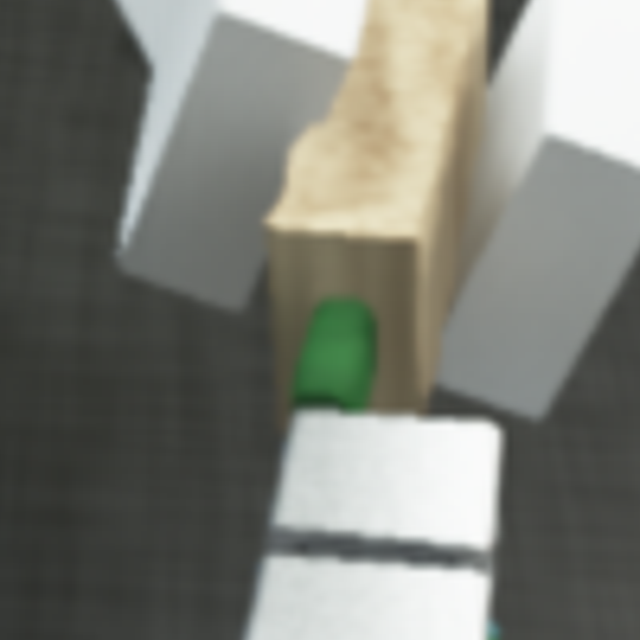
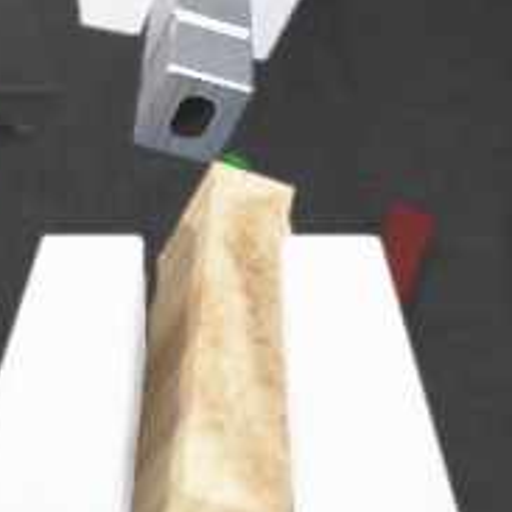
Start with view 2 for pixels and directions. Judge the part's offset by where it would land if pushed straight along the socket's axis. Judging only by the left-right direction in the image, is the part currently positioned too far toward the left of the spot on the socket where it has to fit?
No
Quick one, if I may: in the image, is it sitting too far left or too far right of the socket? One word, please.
right
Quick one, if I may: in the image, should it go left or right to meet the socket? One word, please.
left
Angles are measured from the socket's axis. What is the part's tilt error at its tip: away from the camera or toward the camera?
The tip is off by 4° away from the camera.
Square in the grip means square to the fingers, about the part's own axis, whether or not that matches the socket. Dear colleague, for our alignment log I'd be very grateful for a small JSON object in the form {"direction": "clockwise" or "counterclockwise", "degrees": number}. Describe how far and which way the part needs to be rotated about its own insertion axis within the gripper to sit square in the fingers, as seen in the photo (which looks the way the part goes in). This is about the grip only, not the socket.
{"direction": "counterclockwise", "degrees": 22}
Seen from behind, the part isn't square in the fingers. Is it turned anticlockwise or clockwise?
clockwise
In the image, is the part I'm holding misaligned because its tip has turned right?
Yes
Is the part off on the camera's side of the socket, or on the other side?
the other side
